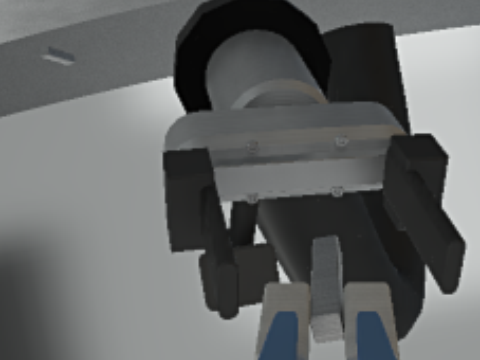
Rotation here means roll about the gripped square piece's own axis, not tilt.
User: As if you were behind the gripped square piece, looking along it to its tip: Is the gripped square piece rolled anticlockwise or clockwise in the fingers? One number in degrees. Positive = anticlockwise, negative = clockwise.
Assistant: +11
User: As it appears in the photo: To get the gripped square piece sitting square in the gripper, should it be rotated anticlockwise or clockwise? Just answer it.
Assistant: clockwise
